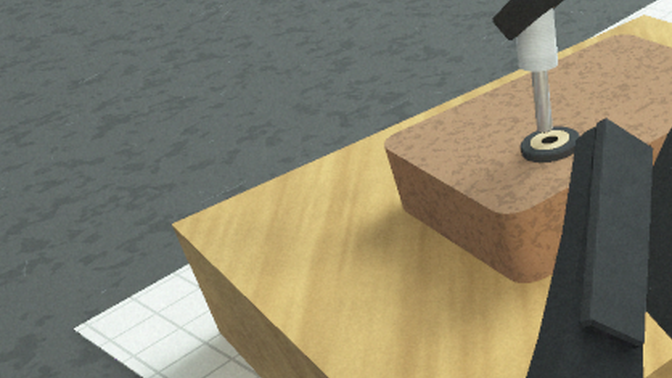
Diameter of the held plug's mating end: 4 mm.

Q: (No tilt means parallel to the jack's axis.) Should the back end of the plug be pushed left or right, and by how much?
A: Left, 6°
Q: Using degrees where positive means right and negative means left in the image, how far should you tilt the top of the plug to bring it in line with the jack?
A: -6°
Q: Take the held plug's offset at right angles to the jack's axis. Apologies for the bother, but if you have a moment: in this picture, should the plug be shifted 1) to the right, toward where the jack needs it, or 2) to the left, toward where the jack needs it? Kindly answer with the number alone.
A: 1
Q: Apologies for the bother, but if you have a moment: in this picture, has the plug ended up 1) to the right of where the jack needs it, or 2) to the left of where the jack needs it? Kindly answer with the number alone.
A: 2
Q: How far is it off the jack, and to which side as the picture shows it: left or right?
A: 0.7 mm to the left
